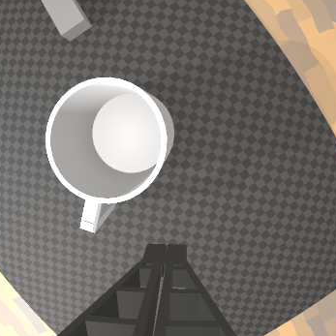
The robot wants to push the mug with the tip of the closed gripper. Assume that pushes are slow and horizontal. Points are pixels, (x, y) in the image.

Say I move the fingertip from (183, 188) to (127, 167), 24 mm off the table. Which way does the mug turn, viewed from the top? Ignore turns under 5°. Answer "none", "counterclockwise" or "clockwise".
clockwise
